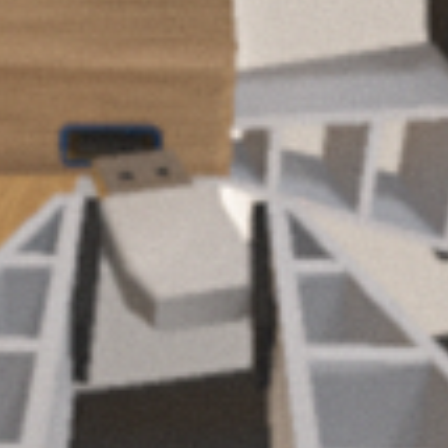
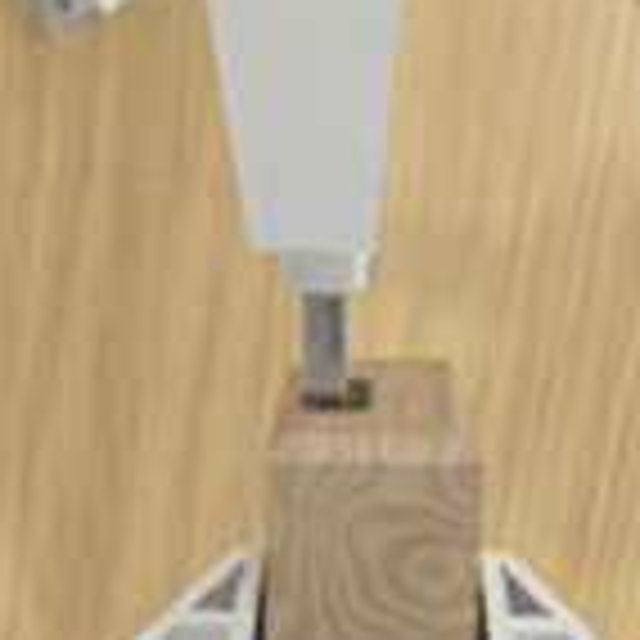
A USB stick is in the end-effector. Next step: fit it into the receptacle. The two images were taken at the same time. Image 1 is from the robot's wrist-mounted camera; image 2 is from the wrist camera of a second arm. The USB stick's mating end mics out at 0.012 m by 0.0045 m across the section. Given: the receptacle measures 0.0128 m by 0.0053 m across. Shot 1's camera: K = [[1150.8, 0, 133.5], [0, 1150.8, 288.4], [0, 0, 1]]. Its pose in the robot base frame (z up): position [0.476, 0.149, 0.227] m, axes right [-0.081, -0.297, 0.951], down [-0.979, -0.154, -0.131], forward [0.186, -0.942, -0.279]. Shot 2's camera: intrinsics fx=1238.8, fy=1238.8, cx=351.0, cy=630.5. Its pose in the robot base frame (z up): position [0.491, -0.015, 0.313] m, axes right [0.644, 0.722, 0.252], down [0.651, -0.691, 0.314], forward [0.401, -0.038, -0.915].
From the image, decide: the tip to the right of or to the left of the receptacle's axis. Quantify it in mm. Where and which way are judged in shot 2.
1 mm left
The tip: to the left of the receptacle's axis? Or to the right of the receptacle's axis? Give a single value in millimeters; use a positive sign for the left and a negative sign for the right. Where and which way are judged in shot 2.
1
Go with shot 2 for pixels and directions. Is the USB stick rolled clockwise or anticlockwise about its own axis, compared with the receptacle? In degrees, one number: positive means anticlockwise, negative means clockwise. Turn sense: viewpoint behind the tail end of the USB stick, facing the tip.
-1
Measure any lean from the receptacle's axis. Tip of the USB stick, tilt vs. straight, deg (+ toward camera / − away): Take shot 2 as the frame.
-16°
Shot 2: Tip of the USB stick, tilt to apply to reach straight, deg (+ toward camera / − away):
16°
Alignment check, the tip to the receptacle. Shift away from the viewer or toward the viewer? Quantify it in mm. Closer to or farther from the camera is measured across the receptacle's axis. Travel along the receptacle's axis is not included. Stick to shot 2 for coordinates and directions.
3 mm away
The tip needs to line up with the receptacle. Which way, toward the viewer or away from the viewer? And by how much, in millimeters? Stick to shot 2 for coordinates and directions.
3 mm away
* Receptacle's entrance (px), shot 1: [110, 146]
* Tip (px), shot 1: [133, 166]
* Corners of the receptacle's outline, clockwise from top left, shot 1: [66, 129], [155, 131], [154, 162], [67, 161]
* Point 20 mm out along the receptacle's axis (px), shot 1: [104, 226]
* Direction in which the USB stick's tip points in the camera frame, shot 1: [-0.25, -0.60, 0.76]
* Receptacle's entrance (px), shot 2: [338, 394]
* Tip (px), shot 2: [328, 366]
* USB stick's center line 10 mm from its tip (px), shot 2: [328, 277]
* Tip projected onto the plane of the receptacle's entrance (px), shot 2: [327, 402]
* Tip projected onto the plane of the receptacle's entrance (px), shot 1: [134, 152]
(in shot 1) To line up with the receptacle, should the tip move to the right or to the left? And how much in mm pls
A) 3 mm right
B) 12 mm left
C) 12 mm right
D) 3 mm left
D
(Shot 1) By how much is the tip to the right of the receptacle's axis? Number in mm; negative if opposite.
3
